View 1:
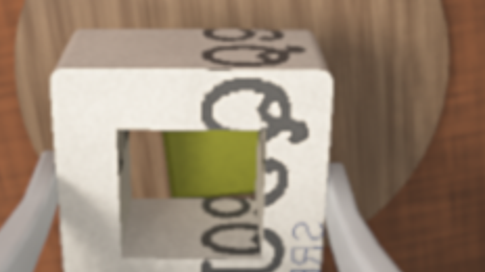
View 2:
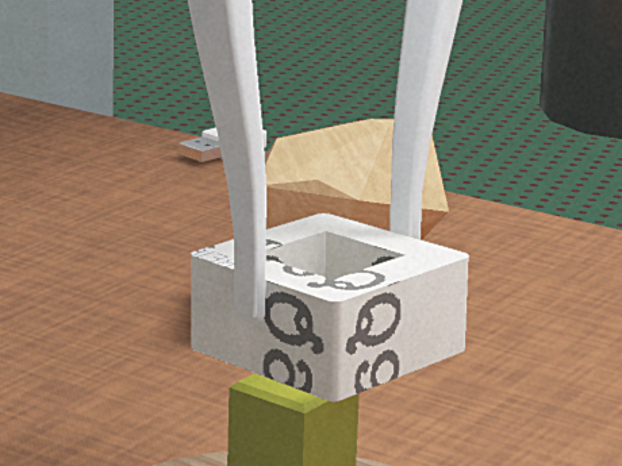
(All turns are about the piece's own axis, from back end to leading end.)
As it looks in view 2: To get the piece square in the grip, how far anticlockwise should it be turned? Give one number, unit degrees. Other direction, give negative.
-2
